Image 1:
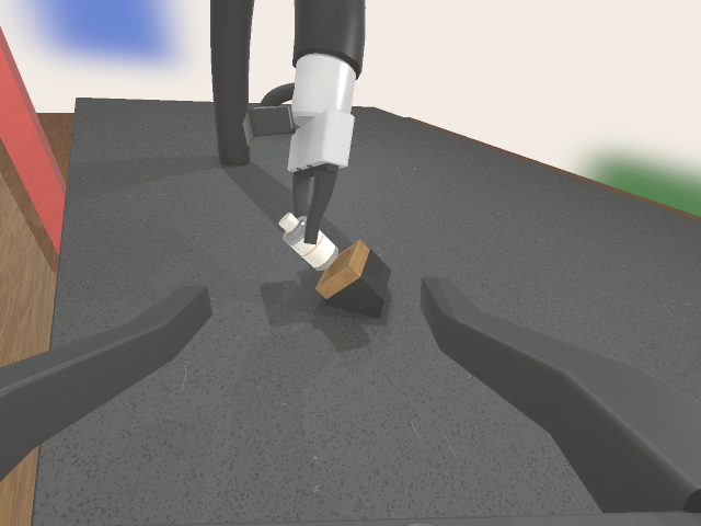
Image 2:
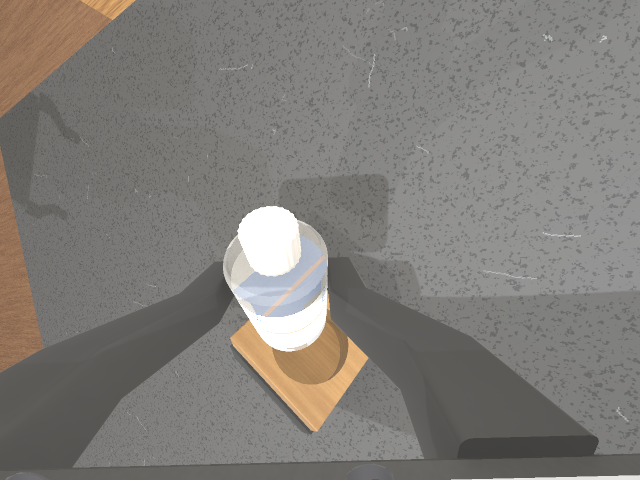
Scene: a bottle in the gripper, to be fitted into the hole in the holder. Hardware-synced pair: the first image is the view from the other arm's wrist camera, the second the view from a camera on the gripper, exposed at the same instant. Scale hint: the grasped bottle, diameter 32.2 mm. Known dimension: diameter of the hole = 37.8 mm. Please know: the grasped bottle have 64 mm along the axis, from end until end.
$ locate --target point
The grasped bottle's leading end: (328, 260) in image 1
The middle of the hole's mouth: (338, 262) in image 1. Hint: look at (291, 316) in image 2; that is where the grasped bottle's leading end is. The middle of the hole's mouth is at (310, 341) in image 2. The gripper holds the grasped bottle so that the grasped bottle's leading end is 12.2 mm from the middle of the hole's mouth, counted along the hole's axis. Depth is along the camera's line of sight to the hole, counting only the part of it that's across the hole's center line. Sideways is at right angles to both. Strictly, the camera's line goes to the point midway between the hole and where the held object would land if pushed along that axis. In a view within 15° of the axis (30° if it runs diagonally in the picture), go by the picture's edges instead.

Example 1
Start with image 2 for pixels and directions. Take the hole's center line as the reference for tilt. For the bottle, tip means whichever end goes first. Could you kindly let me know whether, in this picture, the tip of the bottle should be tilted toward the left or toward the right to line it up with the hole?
The tip should be tilted toward the left.
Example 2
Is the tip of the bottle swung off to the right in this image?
Yes.
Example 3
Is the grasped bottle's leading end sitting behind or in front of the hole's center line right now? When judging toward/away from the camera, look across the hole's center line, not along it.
behind
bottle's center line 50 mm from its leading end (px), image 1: (294, 228)
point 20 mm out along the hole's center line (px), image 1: (326, 249)
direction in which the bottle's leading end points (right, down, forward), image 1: [0.64, 0.63, 0.44]
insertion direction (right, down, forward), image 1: [0.68, 0.69, 0.26]
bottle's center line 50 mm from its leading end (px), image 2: (275, 257)
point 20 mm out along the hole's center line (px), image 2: (317, 329)
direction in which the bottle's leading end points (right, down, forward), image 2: [0.03, 0.59, 0.81]
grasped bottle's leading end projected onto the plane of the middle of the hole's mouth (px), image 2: (289, 323)
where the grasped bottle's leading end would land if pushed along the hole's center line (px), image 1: (336, 268)
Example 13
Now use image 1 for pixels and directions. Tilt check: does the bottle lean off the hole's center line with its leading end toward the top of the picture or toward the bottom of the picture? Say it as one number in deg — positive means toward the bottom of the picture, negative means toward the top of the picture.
-1
